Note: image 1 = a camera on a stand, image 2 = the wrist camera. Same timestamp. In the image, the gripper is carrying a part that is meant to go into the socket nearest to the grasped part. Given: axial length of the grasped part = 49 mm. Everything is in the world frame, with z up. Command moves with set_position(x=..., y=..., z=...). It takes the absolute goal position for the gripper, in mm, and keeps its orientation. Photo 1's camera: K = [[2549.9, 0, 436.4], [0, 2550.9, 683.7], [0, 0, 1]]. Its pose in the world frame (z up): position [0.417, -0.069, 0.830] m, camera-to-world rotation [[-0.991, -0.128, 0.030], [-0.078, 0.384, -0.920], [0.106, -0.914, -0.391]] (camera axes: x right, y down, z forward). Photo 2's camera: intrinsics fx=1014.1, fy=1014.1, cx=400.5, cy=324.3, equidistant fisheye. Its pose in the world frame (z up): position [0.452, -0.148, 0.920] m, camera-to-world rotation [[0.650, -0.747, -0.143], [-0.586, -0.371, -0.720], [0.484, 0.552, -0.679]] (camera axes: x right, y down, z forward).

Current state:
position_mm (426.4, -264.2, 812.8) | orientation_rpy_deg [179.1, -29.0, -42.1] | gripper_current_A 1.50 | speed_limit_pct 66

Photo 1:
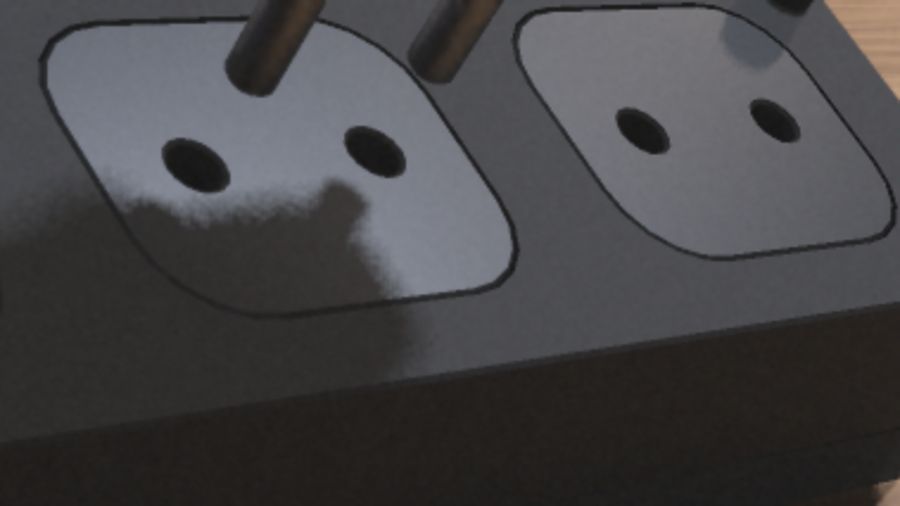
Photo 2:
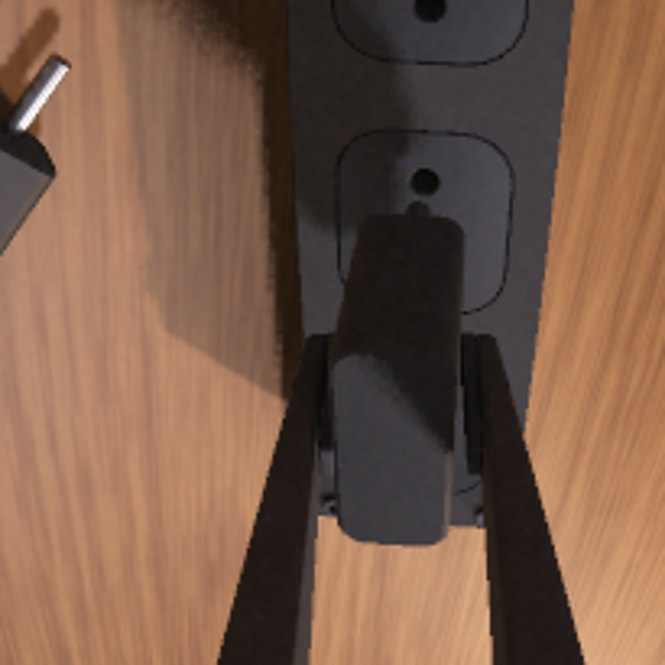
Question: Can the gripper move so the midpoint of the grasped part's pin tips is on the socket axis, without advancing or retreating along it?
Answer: set_position(x=426.5, y=-264.3, z=812.9)
